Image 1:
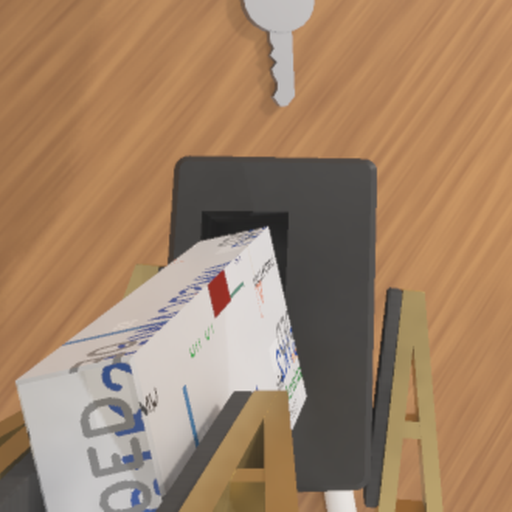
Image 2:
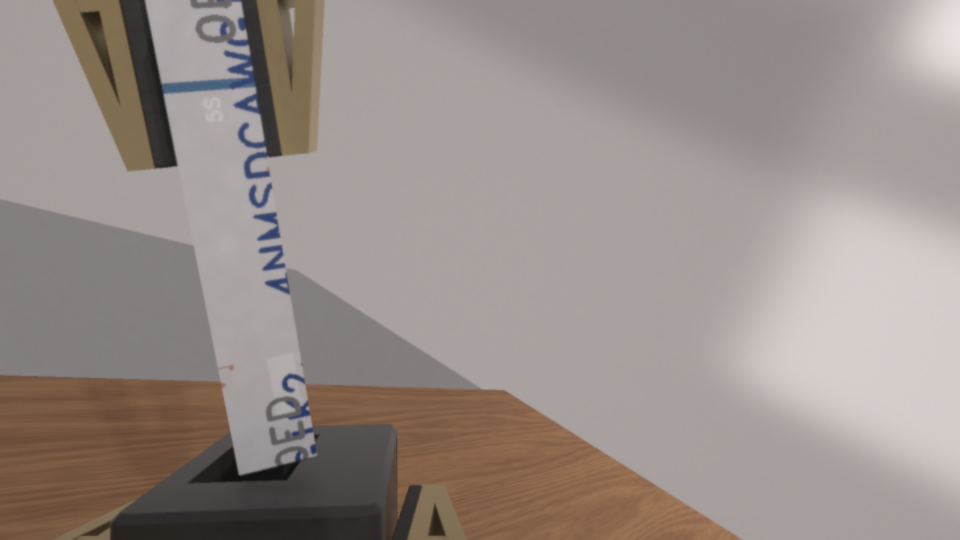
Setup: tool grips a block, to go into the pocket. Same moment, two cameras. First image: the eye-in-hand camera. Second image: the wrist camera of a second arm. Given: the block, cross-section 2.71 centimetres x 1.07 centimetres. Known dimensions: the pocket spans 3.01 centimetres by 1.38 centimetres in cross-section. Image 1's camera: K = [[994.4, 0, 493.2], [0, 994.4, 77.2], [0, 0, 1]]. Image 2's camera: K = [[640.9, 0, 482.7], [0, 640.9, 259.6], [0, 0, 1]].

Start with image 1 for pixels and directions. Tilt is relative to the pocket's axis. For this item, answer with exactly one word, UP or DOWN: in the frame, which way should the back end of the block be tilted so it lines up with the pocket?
UP

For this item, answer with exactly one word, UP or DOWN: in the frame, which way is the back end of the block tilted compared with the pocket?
DOWN

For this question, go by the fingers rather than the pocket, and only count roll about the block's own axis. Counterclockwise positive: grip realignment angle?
-13°

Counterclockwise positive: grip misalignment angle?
+13°

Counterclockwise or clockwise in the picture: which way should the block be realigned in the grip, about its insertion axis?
clockwise

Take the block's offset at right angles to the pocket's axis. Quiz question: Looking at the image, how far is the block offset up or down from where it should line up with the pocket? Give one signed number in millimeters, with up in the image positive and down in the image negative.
-2 mm

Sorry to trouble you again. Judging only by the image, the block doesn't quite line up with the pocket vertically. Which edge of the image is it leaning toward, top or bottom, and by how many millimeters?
Bottom, 2 mm

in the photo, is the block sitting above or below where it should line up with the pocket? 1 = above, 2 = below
2

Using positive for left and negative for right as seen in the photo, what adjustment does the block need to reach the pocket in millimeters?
+2 mm

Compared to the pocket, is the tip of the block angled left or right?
Right.

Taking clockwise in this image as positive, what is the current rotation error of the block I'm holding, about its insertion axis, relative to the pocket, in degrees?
-13°

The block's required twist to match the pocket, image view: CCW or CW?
CW

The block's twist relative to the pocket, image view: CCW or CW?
CCW
